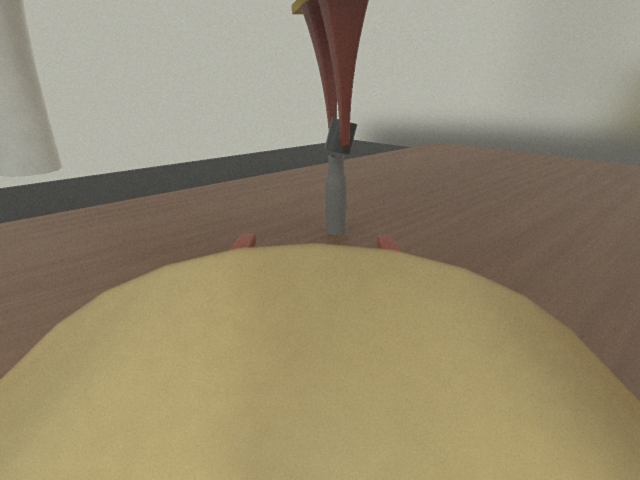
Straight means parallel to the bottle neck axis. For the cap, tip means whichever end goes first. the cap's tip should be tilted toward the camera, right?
no
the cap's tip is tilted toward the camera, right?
yes
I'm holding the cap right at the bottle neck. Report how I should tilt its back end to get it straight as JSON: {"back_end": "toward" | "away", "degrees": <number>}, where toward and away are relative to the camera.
{"back_end": "toward", "degrees": 5}
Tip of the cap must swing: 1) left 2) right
2
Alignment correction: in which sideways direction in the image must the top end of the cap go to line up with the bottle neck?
Left
